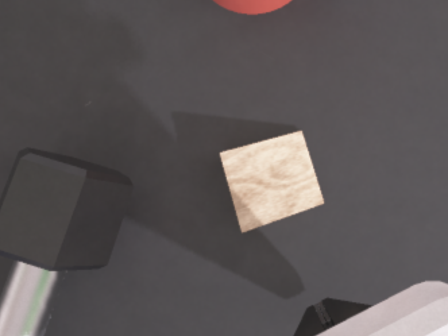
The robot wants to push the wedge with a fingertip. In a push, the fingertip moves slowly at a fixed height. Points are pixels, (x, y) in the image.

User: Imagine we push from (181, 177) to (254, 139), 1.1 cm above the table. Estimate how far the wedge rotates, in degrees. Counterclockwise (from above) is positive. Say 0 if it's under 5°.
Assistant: -43
